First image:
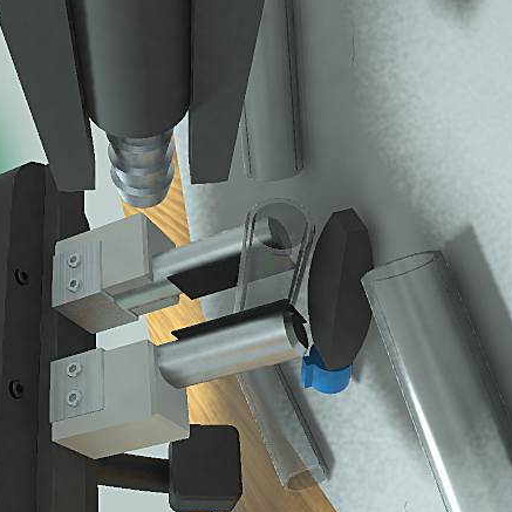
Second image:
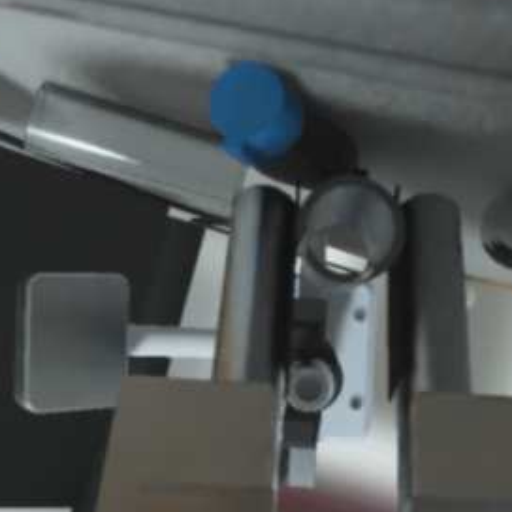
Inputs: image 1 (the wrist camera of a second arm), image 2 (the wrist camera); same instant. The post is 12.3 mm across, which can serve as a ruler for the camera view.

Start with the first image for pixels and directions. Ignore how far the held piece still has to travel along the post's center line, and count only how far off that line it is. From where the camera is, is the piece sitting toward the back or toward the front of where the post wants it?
back

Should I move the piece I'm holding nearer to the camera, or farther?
I should move it nearer.

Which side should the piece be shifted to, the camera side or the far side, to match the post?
The camera side, 9 mm.

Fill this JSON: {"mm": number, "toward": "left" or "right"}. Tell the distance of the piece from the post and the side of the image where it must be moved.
{"mm": 29, "toward": "left"}

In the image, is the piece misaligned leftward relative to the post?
No

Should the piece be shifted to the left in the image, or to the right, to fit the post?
It should be shifted to the left.
